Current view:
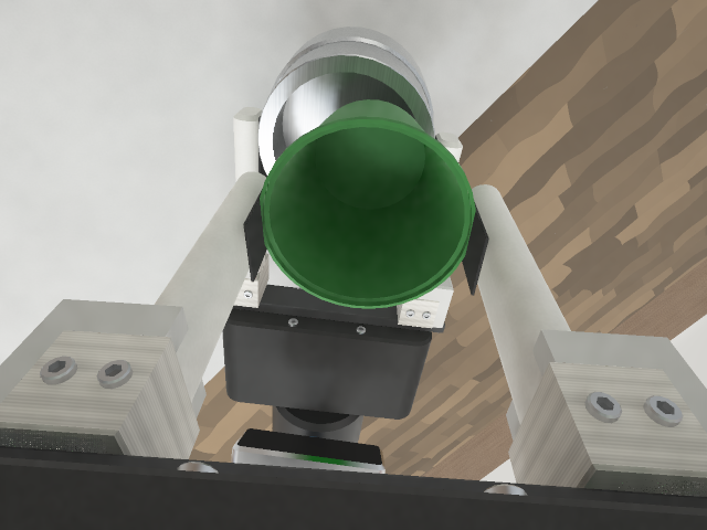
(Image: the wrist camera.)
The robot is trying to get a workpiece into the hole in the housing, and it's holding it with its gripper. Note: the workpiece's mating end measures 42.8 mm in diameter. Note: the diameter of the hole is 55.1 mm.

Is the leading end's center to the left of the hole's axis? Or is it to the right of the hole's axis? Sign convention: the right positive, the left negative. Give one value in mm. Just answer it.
9
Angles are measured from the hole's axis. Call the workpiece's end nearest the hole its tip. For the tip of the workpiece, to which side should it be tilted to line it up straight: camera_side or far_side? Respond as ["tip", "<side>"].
["tip", "camera_side"]
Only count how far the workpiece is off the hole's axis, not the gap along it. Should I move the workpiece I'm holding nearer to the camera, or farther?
I should move it nearer.
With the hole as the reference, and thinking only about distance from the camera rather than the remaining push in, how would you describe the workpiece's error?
Further from the camera than the target
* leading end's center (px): [369, 159]
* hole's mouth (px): [346, 151]
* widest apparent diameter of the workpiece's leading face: 115 px
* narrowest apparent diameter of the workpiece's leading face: 110 px
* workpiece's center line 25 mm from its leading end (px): [368, 188]
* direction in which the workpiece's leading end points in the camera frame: [0.05, -0.58, 0.81]
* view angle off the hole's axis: 23 degrees
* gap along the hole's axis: 1 mm
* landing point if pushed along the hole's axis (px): [369, 157]
